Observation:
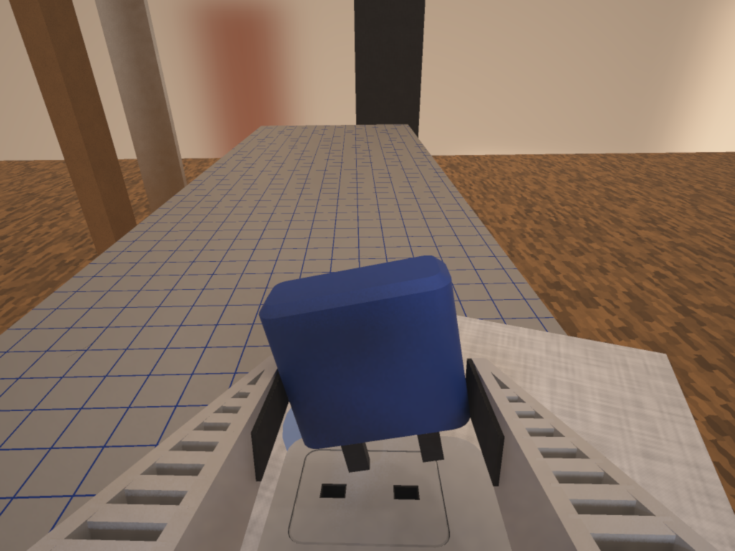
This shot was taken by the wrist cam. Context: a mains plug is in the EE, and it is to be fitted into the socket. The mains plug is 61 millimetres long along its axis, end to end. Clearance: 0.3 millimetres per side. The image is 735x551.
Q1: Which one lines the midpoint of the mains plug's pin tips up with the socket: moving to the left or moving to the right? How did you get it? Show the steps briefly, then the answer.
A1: Tip at (396, 461), socket at (369, 491)
Gap along the axis ≈ 9.8 mm
Pushed straight in, it lands at (395, 488)
Its miss has a component of 25.7 px to the right
Scale that way ≈ 3.3 px/mm
Offset = 25.7 / 3.3 = 7.8 mm
Answer: Left
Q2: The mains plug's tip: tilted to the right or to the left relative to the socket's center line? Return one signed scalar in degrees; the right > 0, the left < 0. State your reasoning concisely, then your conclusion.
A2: Tip at (396, 461)
50 mm back along its center line: (361, 316)
If it were straight, that would be at (400, 305)
The difference has a component of 38.8 px to the left
At about 3.92 px/mm, that's 38.8 / 3.92 = 9.9 mm
Its tail end leans asin(9.9 / 50) = 11° that way, so its tip points to the right
Answer: 11
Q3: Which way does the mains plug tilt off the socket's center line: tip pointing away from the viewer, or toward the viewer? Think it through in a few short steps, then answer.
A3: If it were straight, the mains plug would be seen about 48° from end-on
It's seen about 43° from end-on
Its tail end leans 48 - 43 = 5° toward the viewer, so its tip points away from the viewer
Answer: Away
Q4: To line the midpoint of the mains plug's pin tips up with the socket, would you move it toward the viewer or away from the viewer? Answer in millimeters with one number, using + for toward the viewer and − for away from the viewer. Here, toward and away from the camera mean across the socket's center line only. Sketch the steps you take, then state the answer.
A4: Tip at (396, 461), socket at (369, 491)
Gap along the axis ≈ 9.8 mm
Pushed straight in, it lands at (395, 488)
Its miss has a component of 4.2 px away from the viewer
Scale that way ≈ 2.64 px/mm
Offset = 4.2 / 2.64 = 1.6 mm
Answer: 1.6
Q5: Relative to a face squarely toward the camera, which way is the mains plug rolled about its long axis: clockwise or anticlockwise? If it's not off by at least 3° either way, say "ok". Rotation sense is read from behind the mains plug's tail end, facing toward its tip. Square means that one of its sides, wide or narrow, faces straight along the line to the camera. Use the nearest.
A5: Clockwise
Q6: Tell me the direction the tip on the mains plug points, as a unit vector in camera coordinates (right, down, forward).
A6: [0.20, 0.90, 0.38]
